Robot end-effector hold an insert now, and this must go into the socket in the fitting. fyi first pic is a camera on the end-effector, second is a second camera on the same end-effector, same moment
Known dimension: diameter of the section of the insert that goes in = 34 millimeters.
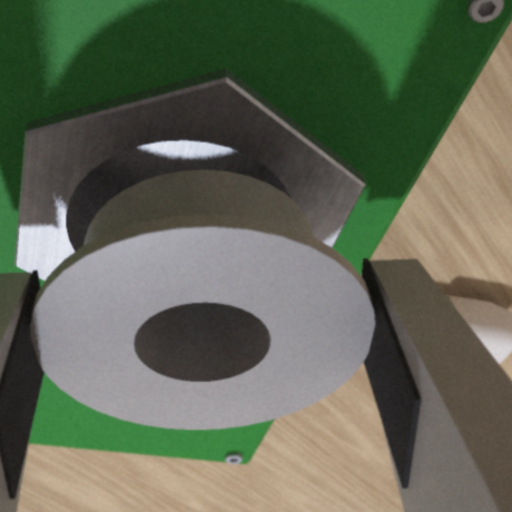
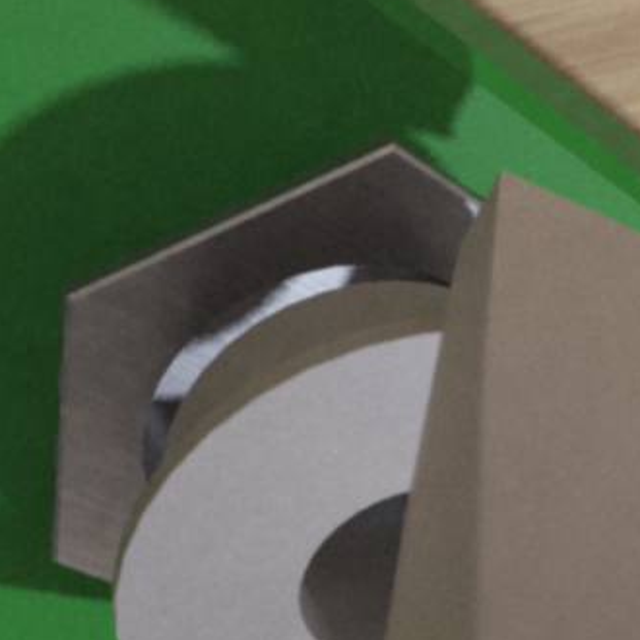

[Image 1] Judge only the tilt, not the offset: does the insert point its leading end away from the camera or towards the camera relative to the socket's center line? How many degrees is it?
0°
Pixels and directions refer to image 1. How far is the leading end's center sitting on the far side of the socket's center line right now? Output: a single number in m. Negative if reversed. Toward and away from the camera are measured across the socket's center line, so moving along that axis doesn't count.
-0.001
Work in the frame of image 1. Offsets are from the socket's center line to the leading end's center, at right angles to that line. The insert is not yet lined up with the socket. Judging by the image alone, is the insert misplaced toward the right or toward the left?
Toward the right
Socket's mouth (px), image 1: (180, 228)
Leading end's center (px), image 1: (199, 255)
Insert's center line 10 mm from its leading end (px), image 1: (201, 308)
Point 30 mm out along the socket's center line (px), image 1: (181, 398)
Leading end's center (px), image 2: (360, 450)
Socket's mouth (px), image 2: (337, 432)
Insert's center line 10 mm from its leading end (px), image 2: (393, 527)
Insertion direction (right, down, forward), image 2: [-0.27, -0.61, 0.75]
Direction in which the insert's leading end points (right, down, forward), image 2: [-0.27, -0.60, 0.75]
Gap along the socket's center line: 0.006 m
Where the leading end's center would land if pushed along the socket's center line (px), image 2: (342, 407)
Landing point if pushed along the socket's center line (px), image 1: (198, 225)
